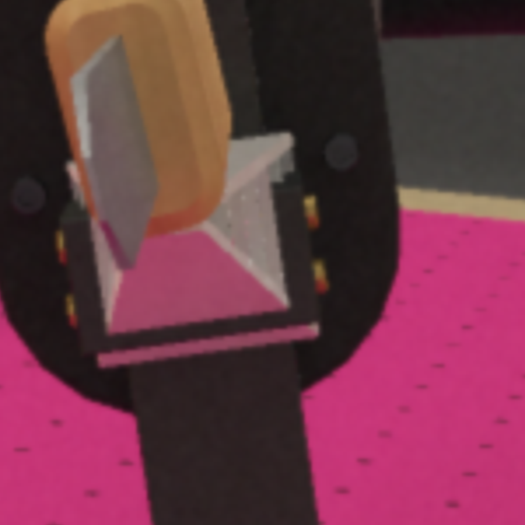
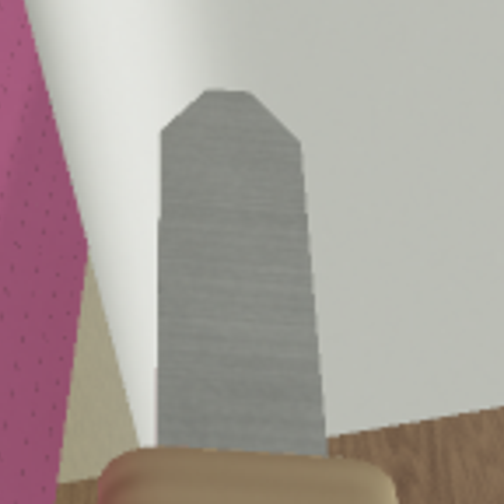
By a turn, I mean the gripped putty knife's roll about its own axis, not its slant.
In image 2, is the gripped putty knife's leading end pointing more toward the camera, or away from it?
away

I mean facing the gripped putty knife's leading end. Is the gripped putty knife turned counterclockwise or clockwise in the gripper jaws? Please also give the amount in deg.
counterclockwise, 5.4°
